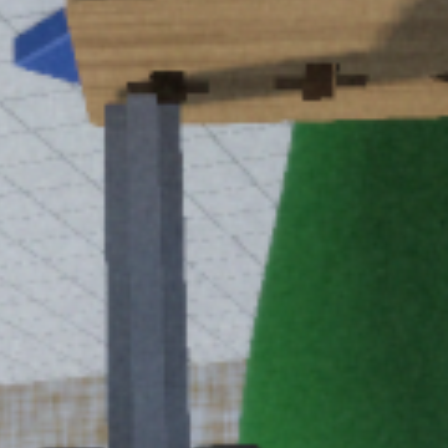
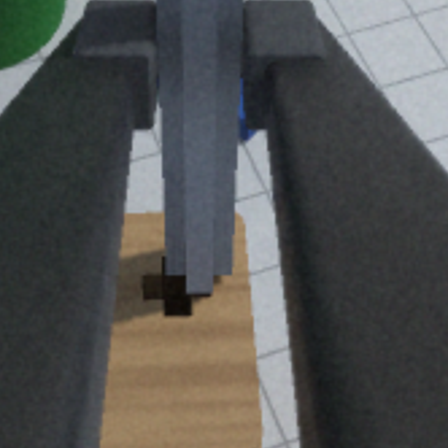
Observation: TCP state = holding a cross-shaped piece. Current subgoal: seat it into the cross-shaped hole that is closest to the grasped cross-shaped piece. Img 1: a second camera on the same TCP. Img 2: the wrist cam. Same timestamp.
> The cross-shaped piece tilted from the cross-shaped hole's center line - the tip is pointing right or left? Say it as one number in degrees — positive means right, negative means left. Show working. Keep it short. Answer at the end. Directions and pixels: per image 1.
Tip at [142, 106]
30 mm back along its center line: [147, 370]
If it were straight, that would be at [147, 370]
The difference has a component of 0.0 px right
At about 9.53 px/mm, that's 0.0 / 9.53 = 0.0 mm
Its back end leans asin(0.0 / 30) = 0° that way
So: 0
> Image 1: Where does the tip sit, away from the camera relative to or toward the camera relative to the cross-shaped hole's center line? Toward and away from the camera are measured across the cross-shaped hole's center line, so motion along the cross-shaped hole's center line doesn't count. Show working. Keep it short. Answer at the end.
Image 1: tip at [142, 106], cross-shaped hole at [168, 87]
Image 2: tip at [199, 265], cross-shaped hole at [176, 286]
Let g be the gap along the axis, d the offset away from image 1's camera, and s the offset to the right in image 1
s ≈ -2.9 mm
In image 1 it looks 2.0 mm out along the axis: 0.92 g + 0.39 d = 2.0
In image 2 it looks 2.5 mm out along the axis: 0.5 g + 0.87 d + 0.02 s = 2.5
Solving: g = 1.2 mm, d = 2.2 mm
So: away
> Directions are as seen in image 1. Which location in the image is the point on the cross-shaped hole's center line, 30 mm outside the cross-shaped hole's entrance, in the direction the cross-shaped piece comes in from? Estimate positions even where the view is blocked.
[175, 353]
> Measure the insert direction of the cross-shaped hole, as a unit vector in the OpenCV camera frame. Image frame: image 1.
[-0.02, -0.94, 0.34]
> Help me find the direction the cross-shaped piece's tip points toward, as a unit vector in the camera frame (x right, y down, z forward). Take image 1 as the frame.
[-0.02, -0.94, 0.34]
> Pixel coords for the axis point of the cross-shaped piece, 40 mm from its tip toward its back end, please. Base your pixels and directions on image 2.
[199, 66]
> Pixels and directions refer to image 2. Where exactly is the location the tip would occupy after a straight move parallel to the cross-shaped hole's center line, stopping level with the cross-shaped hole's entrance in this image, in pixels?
[199, 270]
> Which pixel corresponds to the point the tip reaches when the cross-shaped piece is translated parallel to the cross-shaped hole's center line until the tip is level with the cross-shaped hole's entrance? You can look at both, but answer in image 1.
[141, 96]
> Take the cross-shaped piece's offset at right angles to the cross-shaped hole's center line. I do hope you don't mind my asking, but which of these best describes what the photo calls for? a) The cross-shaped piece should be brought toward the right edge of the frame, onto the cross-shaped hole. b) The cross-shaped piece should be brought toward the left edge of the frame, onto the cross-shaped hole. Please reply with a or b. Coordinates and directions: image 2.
b
